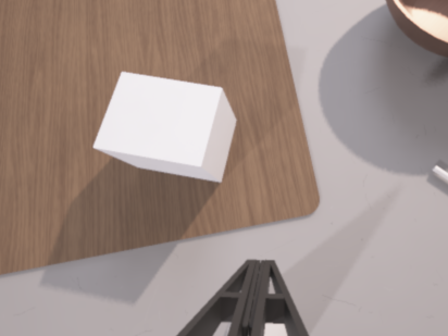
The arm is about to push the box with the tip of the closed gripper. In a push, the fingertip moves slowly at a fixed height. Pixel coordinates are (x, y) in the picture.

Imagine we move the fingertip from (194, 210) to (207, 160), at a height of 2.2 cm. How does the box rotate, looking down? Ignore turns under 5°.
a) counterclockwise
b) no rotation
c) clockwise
a
